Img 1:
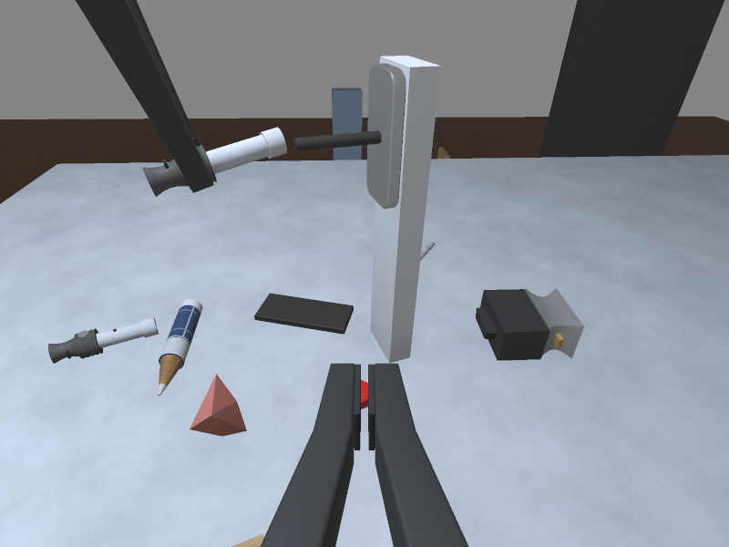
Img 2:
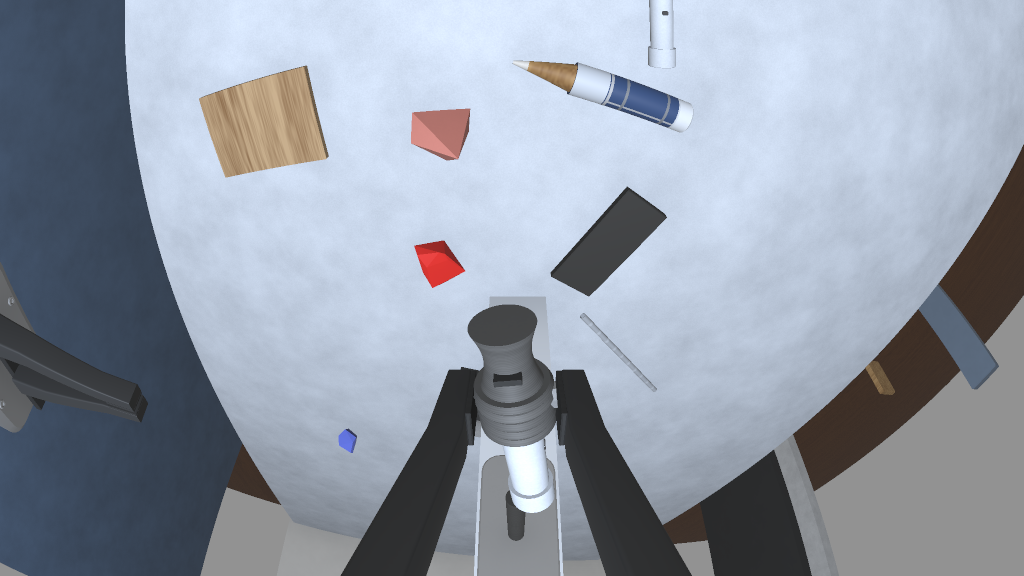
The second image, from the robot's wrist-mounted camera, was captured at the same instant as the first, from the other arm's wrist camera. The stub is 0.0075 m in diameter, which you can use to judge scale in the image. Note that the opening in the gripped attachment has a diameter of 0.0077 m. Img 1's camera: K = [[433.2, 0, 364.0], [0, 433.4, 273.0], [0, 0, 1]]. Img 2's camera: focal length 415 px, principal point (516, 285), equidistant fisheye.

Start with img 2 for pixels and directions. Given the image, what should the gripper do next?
Swing the gripped attachment's tail end 8 deg right and 10 deg towards the camera, pivoting on its leading end. Move the gripped attachment 6.0 mm left and 1.1 mm away from the camera. Then guide it straight on.
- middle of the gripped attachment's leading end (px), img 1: (281, 140)
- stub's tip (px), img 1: (295, 144)
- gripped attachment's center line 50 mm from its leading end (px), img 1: (194, 167)
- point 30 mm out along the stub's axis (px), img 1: (240, 150)
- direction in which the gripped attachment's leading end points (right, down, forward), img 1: [0.87, -0.39, 0.29]
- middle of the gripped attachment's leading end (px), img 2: (533, 494)
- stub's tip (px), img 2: (516, 497)
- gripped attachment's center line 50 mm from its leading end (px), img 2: (515, 397)
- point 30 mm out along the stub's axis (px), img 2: (515, 463)
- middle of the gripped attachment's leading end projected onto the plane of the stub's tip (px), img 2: (532, 500)
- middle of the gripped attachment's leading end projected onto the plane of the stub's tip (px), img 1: (292, 139)
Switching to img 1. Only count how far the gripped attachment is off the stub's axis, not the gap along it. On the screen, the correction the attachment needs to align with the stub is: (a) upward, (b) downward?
(b) downward
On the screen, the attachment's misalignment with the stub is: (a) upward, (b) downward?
(a) upward
